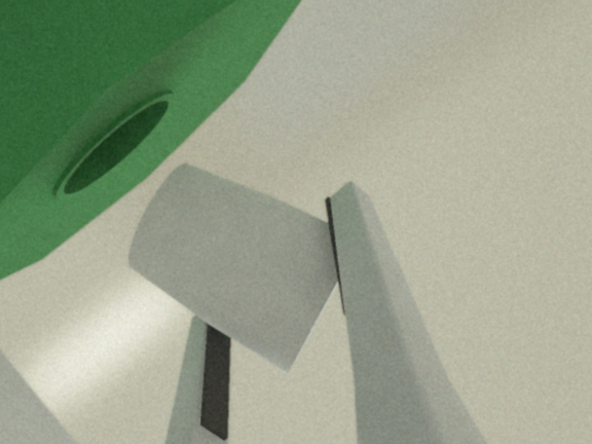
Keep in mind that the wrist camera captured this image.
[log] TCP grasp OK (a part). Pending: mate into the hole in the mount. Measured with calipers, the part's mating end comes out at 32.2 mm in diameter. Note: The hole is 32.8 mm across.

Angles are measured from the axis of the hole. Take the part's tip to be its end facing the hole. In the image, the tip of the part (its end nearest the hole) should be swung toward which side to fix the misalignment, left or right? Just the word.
right
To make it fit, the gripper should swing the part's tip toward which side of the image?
Right
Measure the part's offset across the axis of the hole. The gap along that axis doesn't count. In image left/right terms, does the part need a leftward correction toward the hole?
No
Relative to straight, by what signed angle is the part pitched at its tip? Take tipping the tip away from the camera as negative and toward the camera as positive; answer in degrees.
-10°
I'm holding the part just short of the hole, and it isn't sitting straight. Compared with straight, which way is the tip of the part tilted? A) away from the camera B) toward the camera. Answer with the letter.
A
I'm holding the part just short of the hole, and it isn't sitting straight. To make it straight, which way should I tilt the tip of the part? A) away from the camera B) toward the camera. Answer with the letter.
B
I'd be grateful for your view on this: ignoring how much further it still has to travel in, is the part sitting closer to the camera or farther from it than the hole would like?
closer
